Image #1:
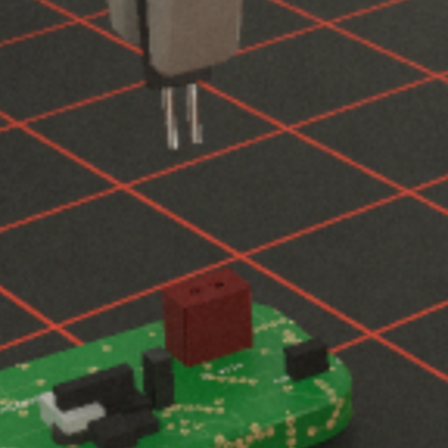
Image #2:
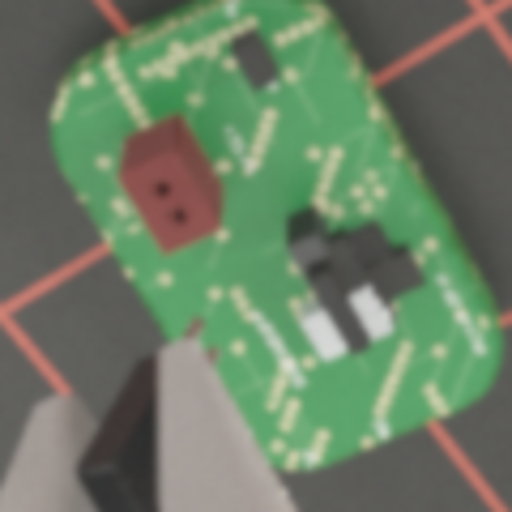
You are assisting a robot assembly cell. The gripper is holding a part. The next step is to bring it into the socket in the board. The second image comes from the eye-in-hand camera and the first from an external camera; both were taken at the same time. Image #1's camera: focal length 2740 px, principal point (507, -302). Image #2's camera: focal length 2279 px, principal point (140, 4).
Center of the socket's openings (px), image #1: (206, 287)
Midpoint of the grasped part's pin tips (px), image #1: (184, 144)
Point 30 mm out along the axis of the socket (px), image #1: (196, 90)
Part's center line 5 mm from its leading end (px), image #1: (181, 108)
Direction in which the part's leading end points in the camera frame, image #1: [0.10, 0.99, 0.01]
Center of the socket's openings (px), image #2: (169, 203)
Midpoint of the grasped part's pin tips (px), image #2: (206, 337)
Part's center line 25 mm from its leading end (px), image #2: (119, 494)
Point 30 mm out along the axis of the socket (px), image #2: (151, 351)
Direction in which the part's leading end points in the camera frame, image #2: [0.33, -0.43, 0.84]
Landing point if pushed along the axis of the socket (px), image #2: (216, 218)
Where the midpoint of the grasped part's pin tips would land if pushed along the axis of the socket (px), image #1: (193, 304)
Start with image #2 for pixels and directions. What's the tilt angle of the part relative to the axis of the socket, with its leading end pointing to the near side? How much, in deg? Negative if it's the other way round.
5
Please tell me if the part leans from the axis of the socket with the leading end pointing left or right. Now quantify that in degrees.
Right, 15°
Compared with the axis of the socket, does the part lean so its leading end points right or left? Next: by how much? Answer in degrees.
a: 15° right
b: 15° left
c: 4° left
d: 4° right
a
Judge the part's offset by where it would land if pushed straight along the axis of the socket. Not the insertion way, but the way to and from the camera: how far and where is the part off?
1 mm too far from the camera
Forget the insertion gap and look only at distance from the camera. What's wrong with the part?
Too far from the camera.
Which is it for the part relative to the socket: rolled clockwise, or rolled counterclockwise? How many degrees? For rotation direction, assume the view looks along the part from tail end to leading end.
Clockwise, 2°
